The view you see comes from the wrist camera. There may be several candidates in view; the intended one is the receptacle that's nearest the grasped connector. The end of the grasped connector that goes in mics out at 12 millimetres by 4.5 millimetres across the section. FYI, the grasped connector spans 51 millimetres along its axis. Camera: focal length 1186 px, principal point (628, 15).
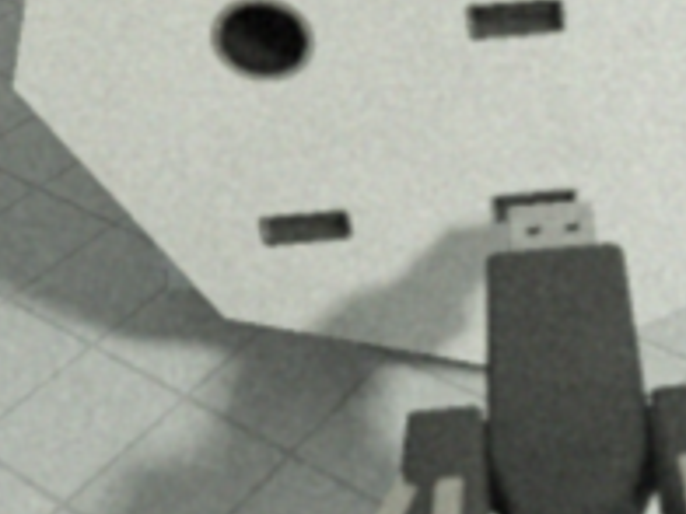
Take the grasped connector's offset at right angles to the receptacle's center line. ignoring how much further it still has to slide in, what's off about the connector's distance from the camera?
it's too close

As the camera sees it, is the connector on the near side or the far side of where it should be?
the near side

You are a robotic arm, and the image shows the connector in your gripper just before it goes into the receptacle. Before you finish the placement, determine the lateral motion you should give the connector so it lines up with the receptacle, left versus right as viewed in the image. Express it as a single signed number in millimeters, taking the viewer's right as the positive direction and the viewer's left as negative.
-2 mm

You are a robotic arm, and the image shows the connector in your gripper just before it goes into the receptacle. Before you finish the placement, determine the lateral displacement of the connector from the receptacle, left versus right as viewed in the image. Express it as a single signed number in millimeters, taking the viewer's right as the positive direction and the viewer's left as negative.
+2 mm

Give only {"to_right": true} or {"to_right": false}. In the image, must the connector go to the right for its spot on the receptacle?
{"to_right": false}
